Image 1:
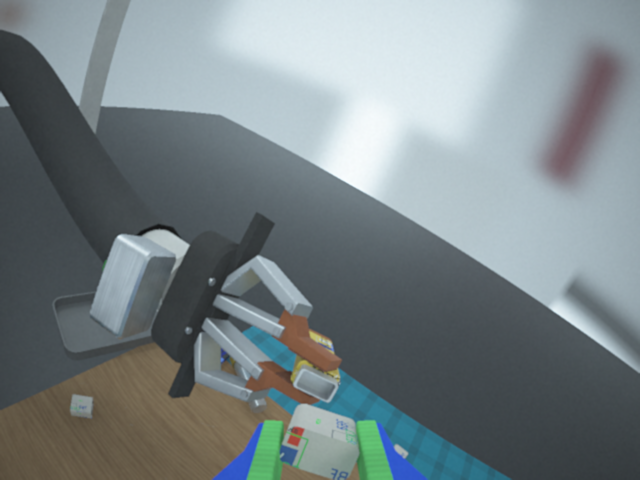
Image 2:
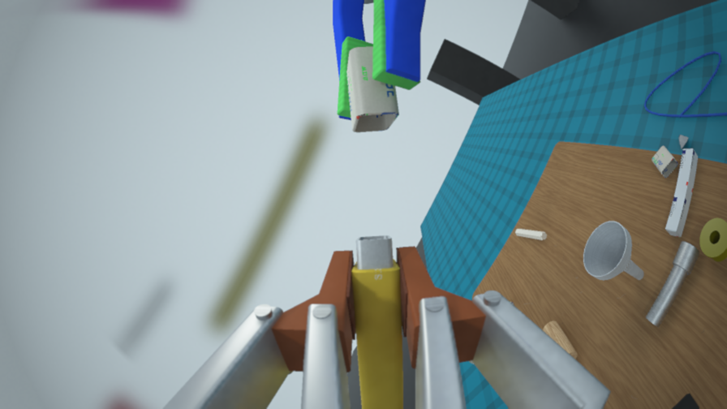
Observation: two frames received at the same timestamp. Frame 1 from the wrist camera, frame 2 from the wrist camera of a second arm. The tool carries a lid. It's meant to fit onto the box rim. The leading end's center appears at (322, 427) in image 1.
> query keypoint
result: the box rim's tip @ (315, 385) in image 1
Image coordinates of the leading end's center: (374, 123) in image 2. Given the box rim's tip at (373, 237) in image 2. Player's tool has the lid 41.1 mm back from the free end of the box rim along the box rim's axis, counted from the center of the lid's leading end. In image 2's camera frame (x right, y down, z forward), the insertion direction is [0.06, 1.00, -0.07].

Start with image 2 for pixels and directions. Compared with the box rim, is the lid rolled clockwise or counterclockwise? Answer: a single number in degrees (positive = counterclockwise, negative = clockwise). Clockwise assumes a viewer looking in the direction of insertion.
8
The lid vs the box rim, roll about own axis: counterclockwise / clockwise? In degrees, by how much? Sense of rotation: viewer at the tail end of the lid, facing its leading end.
Counterclockwise, 8°
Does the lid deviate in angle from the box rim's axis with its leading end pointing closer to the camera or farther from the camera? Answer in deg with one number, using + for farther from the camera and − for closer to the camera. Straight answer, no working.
5
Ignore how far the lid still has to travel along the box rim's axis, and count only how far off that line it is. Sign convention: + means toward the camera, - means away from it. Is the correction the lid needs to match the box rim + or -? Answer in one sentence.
The correction is +.
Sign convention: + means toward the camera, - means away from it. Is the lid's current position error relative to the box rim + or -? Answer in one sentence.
The error is -.
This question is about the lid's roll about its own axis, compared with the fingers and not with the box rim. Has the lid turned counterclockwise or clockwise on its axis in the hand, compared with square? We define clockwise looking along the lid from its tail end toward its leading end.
Clockwise
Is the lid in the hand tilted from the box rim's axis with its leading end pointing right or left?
Right
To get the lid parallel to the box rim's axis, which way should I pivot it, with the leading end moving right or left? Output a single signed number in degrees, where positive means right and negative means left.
-2
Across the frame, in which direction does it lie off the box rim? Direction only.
right
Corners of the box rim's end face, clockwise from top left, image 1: (302, 367), (339, 385), (329, 403), (292, 385)
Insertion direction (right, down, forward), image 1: [-0.01, 0.09, 1.00]
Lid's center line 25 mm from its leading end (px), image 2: (367, 64)
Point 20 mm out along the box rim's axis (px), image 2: (370, 178)
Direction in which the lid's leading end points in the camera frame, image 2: [0.10, 0.99, 0.02]
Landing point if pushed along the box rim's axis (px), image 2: (381, 236)
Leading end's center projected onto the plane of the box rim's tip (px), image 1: (320, 393)
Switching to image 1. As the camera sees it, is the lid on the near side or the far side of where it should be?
the far side
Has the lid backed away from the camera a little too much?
Yes
